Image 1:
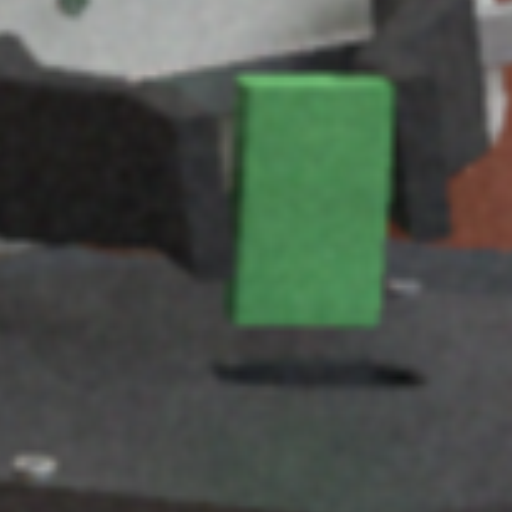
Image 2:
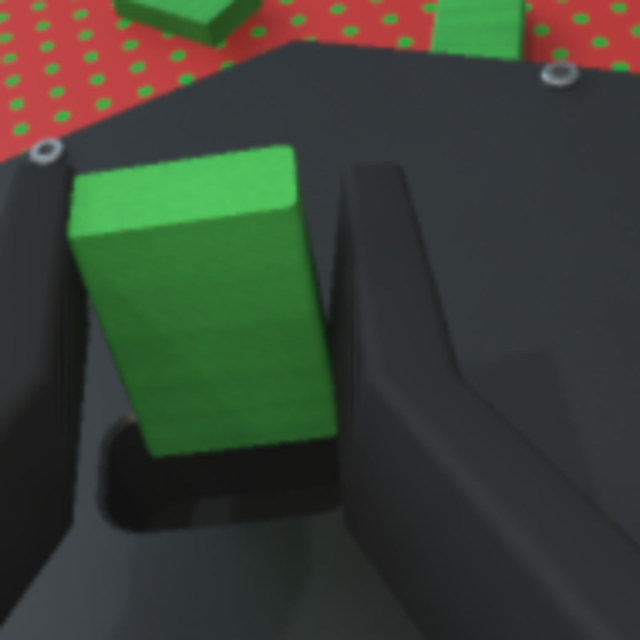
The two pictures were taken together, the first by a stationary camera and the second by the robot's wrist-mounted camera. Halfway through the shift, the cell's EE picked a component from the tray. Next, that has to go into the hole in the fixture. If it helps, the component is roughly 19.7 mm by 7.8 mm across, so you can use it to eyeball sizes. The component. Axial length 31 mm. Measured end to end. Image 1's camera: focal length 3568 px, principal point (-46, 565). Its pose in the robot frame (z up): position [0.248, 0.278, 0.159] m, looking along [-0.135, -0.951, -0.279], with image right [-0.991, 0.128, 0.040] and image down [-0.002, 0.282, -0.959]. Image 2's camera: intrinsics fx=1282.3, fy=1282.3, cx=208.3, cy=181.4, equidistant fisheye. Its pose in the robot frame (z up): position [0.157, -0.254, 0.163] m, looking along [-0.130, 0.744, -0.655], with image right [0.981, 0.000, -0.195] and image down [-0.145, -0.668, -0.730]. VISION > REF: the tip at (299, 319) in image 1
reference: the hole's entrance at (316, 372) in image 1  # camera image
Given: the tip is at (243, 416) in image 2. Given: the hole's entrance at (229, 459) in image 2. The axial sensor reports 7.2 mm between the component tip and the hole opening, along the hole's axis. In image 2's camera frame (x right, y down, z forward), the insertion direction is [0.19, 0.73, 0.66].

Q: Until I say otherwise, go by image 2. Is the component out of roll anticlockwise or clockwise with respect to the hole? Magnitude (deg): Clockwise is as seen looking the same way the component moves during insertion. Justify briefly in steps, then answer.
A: Across its tip, its midline runs from (149, 427) to (340, 403)
Matched to the hole, that would run from (149, 427) to (340, 403)
So it's rolled about 0°
Answer: 0°
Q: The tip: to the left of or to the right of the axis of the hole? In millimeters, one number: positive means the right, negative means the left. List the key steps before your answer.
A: Tip at (243, 416), hole at (229, 459)
Gap along the axis ≈ 7.2 mm
Pushed straight in, it lands at (255, 456)
Its miss has a component of 26.1 px to the right
Scale that way ≈ 9.45 px/mm
Offset = 26.1 / 9.45 = 2.8 mm
Answer: +2.8
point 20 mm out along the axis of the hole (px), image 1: (327, 223)
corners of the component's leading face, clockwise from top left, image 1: (220, 312), (365, 313), (379, 326), (232, 324)
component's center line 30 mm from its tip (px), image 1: (314, 92)
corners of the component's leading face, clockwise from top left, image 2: (150, 397), (337, 374), (342, 434), (148, 457)
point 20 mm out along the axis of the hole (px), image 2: (190, 338)
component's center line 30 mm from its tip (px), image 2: (183, 203)
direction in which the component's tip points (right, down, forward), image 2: [0.19, 0.73, 0.65]
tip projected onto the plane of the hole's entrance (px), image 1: (295, 371)
